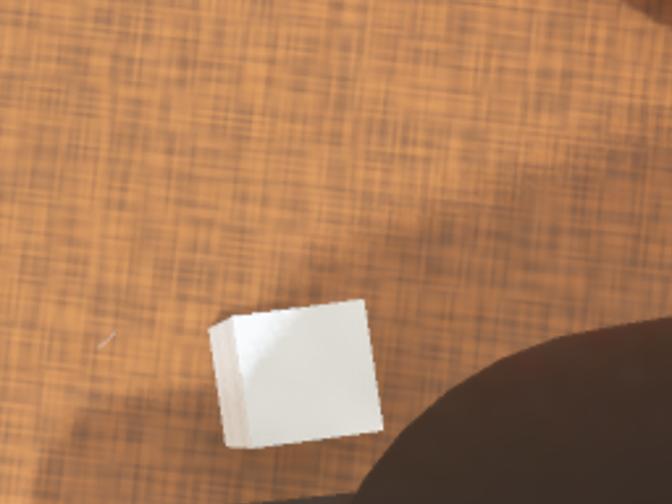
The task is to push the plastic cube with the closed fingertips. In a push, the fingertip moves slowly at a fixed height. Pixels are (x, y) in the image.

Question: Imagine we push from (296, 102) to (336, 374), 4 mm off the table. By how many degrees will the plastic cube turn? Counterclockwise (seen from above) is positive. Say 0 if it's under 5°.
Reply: -41
